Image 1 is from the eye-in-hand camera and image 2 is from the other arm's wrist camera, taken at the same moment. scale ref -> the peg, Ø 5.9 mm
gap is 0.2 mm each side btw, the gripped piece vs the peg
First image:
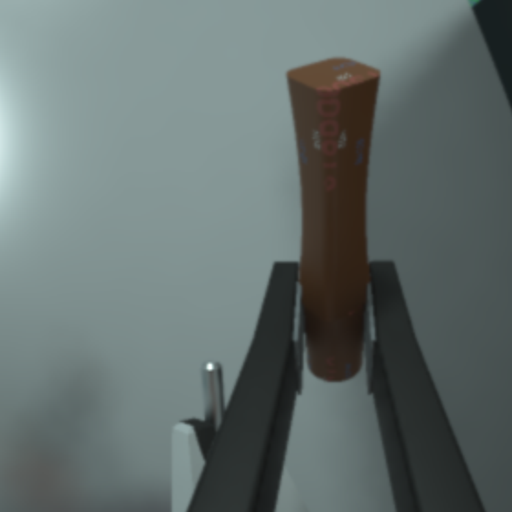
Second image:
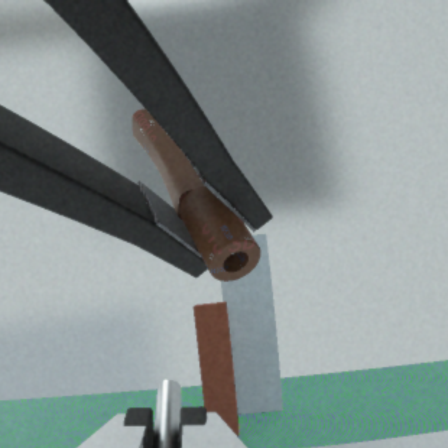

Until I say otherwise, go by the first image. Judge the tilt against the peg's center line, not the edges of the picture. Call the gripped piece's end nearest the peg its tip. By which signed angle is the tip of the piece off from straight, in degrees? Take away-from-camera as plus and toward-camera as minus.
+30°

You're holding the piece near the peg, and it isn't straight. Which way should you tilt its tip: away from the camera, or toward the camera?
toward

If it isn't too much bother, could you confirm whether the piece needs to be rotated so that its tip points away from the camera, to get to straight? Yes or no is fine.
No

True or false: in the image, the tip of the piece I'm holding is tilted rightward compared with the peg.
True

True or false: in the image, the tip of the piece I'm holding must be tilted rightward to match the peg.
False

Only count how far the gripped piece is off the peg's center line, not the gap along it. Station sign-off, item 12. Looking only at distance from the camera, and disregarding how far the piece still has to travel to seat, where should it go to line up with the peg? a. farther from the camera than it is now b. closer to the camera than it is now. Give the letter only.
a

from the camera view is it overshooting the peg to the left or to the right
to the right

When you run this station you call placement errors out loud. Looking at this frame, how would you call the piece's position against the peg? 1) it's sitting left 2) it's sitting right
2

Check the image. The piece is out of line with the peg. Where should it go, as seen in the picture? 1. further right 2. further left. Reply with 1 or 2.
2
